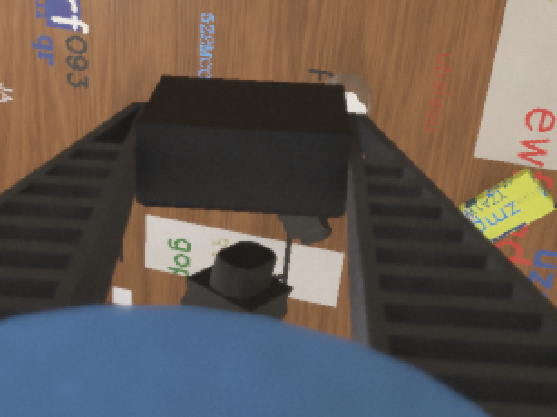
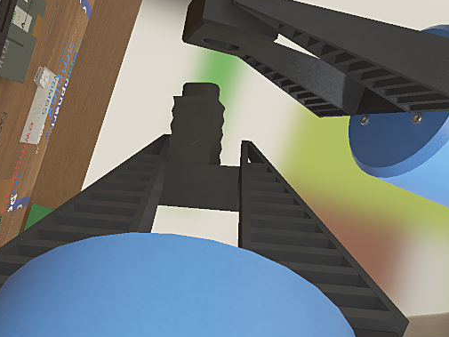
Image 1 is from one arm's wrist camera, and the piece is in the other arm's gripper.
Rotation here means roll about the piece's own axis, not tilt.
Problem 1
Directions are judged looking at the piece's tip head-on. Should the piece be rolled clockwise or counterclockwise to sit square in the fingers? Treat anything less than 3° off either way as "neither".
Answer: Counterclockwise
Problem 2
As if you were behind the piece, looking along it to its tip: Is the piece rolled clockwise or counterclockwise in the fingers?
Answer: Counterclockwise
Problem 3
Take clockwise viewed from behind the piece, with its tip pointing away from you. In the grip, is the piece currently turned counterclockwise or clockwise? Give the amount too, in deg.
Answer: Counterclockwise, 14°
